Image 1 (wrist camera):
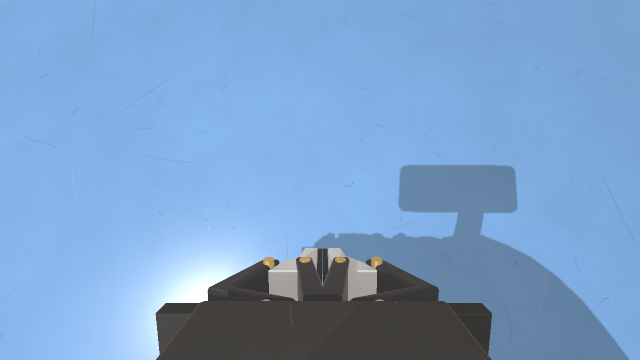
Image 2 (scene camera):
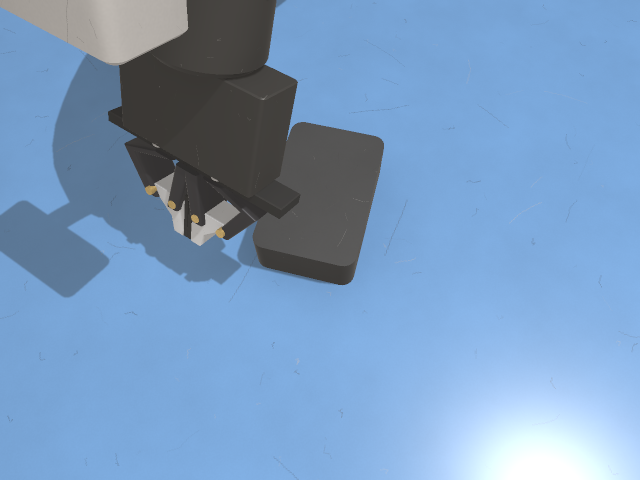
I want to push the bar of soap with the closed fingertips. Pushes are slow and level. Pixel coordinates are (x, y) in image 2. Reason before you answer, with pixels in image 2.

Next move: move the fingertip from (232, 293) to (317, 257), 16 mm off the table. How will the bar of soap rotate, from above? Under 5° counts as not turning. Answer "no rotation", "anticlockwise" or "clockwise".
Center of mass: (321, 200)
Looking along the push, its line passes 34 mm right of the center of mass.
Pushing on the right turns it counterclockwise.
Answer: anticlockwise
